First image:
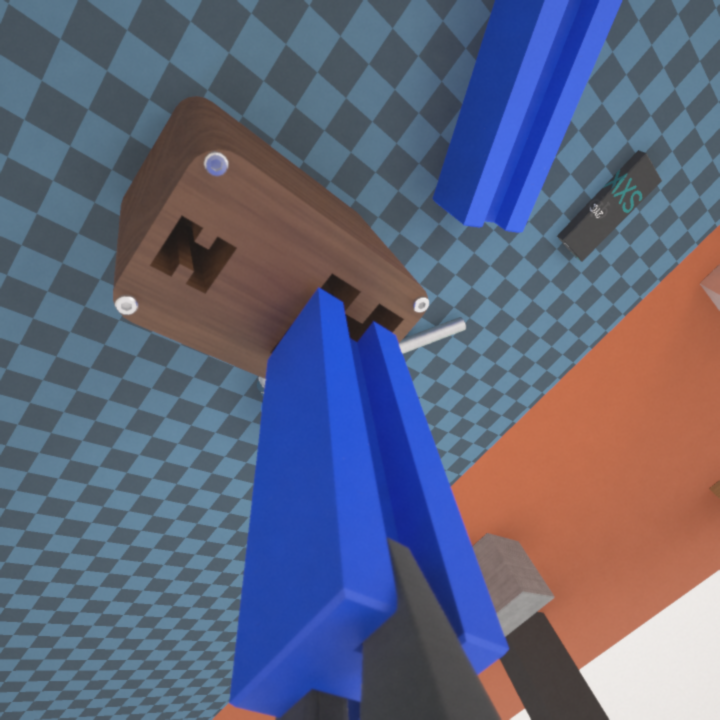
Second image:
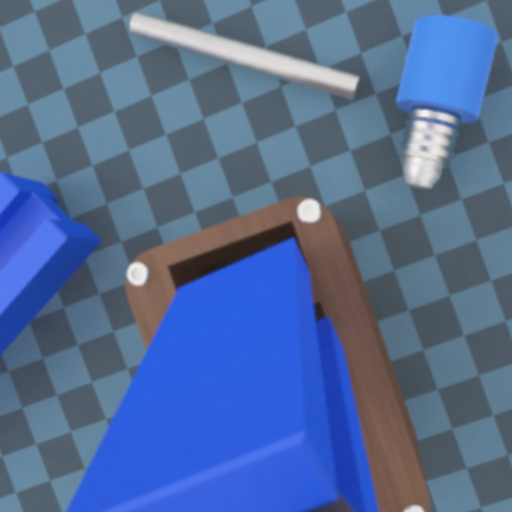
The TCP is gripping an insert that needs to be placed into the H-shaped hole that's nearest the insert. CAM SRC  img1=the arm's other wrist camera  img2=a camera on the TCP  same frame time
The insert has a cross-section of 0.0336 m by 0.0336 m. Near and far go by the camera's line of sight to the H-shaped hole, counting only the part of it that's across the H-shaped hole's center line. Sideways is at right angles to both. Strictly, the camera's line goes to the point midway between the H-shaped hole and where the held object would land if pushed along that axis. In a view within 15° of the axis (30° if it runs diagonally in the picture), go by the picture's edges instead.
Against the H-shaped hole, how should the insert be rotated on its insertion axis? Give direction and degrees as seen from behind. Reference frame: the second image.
Clockwise 4°

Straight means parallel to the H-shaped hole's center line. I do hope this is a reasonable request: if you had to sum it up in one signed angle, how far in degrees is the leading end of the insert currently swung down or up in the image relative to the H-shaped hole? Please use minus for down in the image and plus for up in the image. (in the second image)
+13°

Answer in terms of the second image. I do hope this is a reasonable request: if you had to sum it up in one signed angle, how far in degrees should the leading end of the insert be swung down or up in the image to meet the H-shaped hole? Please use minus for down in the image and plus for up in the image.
-13°

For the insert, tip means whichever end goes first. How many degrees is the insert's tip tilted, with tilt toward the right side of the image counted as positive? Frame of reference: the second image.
-7°

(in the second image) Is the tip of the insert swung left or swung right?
It's swung left.

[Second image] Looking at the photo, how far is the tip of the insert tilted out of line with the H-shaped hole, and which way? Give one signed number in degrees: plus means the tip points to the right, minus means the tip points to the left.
-7°

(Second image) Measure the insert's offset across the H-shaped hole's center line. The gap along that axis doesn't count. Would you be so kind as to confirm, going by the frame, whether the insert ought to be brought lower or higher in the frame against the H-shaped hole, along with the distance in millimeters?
Higher, 3 mm

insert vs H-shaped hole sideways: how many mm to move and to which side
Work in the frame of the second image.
4 mm, left
